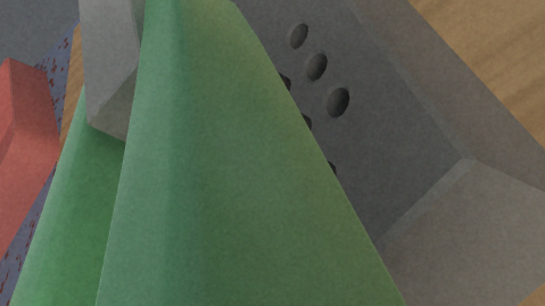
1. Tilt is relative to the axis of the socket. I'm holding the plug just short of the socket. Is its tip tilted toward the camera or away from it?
Away from the camera.

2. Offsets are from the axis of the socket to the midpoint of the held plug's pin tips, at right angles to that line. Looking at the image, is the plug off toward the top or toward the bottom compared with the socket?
It's off toward the bottom of the image.

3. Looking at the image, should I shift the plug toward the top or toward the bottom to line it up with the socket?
Shift it toward the top of the image.

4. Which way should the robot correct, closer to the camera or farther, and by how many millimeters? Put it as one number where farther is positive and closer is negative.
+16.3 mm

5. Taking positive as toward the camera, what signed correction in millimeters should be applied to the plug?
-16.3 mm

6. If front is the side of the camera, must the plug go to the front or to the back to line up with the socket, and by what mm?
To the back, 16.3 mm.

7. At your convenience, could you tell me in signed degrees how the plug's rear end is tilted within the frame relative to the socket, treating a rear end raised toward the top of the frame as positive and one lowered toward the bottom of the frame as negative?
+4°

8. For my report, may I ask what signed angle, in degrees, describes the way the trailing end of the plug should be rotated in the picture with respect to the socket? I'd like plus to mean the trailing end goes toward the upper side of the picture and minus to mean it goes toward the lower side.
-4°

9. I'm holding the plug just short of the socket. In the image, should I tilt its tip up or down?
Up
